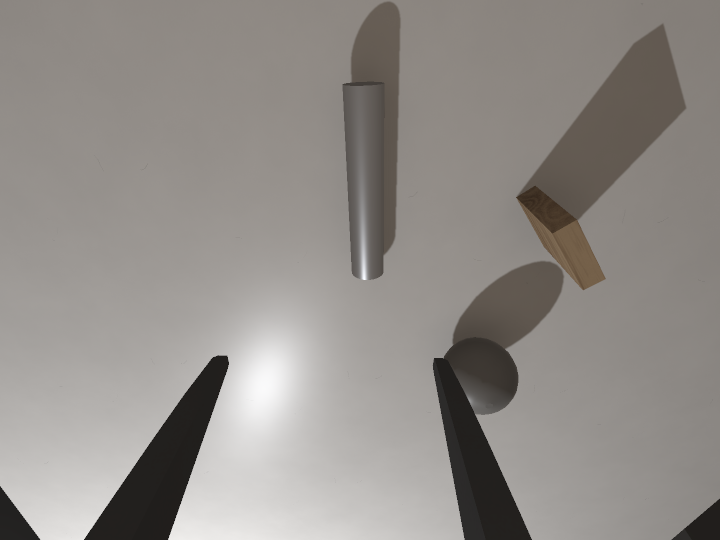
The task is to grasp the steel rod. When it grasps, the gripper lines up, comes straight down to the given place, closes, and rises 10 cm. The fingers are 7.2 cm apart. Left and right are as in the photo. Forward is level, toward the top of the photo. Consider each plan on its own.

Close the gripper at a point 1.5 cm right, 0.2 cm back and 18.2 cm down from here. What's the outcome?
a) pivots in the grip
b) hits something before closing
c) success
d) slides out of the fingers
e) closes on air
c

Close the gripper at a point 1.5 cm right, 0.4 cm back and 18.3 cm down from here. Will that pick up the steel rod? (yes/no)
yes

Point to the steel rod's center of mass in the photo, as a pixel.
[365, 190]

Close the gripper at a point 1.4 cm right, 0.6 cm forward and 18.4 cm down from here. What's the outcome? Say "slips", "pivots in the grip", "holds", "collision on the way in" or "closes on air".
holds

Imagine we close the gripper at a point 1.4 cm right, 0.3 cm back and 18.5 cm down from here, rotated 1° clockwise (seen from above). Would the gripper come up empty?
No

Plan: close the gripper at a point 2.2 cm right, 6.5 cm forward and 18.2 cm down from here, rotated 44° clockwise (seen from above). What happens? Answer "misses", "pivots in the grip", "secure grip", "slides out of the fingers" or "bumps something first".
slides out of the fingers

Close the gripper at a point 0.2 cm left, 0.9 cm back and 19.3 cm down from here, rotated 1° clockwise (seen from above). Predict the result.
It's held firmly, and lifts cleanly.

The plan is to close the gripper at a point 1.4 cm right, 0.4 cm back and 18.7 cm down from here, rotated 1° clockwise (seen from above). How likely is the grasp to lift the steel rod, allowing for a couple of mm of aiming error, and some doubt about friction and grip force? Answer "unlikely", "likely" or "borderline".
likely

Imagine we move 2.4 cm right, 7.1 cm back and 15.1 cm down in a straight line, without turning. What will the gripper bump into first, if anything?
Nothing
